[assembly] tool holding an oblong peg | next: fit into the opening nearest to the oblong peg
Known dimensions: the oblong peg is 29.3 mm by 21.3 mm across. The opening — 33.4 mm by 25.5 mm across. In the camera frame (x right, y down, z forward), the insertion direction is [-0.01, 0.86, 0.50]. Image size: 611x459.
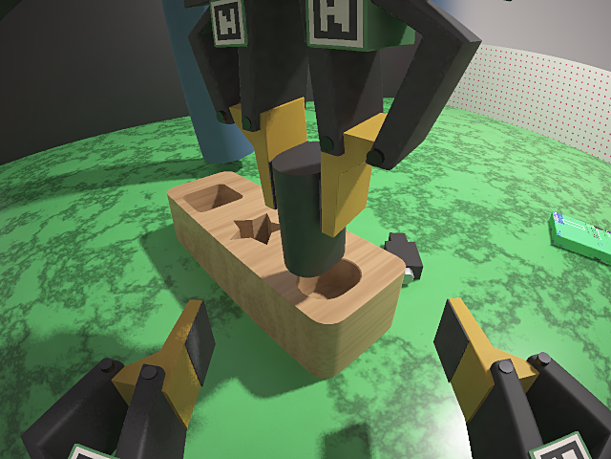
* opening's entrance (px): (329, 276)
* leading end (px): (315, 254)
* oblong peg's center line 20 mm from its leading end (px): (313, 219)
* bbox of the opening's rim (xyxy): [296, 257, 360, 298]
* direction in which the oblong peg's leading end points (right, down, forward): [0.04, 0.78, 0.62]
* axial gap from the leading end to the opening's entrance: 1.55 cm
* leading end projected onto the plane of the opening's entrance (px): (314, 281)
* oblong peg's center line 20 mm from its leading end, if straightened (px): (315, 215)

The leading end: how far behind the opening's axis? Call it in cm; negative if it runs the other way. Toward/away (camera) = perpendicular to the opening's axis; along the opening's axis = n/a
-0.38

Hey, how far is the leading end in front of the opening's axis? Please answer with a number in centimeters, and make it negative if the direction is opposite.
0.38

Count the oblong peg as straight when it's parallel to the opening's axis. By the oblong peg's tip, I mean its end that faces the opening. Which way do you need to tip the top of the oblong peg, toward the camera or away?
away

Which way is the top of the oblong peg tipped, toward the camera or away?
toward

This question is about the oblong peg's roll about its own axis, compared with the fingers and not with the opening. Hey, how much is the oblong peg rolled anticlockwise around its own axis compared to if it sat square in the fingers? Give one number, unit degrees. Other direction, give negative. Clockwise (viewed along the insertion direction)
-6

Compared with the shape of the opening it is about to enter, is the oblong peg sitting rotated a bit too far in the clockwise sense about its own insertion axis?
No

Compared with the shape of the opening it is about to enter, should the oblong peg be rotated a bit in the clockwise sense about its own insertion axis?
Yes
